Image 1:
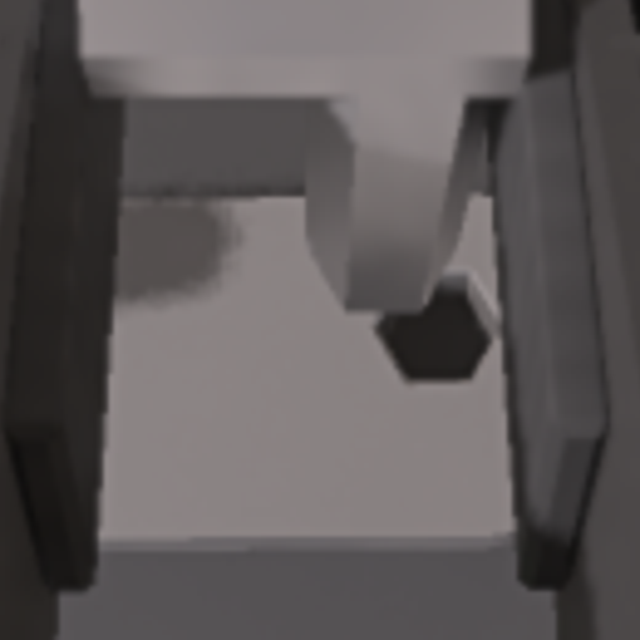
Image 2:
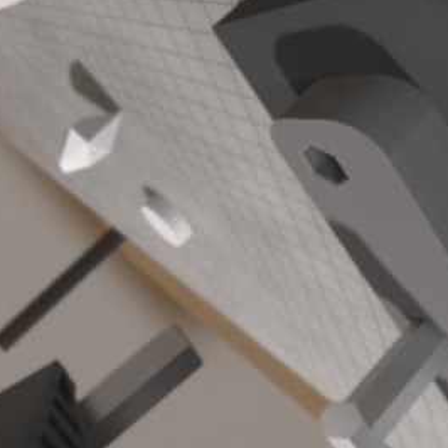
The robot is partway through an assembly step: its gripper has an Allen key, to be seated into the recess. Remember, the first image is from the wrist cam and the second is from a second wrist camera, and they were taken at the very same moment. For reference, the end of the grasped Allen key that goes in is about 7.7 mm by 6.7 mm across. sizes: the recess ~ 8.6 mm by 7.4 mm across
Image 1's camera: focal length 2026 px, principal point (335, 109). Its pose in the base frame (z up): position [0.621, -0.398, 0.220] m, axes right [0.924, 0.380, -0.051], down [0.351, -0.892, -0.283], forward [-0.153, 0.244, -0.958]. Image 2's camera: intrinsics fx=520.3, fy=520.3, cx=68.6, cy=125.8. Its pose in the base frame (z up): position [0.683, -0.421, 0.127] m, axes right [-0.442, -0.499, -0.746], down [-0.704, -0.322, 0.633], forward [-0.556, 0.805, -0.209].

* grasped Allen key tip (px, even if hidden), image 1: (381, 251)
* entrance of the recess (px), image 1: (438, 325)
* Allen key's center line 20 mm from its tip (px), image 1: (397, 115)
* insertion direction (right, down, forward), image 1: [0.05, 0.28, 0.96]
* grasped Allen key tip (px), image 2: (188, 341)
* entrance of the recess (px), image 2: (322, 165)
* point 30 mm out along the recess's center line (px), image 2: (197, 291)
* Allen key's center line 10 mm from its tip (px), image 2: (135, 386)
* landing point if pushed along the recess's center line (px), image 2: (344, 180)
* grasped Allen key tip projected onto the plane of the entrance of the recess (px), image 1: (397, 366)

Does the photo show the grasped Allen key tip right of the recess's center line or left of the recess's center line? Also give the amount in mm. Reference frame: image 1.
3 mm left

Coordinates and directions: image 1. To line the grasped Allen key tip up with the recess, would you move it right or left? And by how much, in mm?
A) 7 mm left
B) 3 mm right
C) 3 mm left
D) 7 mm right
B

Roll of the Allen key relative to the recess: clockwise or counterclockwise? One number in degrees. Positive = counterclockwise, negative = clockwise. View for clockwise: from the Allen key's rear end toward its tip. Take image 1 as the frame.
1

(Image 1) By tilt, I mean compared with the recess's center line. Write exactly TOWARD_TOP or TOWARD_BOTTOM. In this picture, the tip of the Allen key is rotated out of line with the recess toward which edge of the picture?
TOWARD_BOTTOM

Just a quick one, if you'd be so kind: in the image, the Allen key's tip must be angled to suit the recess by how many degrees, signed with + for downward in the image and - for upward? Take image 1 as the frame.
-4°

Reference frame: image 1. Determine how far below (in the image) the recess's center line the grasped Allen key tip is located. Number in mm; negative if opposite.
3

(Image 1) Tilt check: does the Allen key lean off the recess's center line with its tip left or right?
left

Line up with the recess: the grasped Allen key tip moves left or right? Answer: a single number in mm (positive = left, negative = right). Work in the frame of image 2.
4

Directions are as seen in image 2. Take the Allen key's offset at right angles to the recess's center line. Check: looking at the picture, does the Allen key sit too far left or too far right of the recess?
Too far right
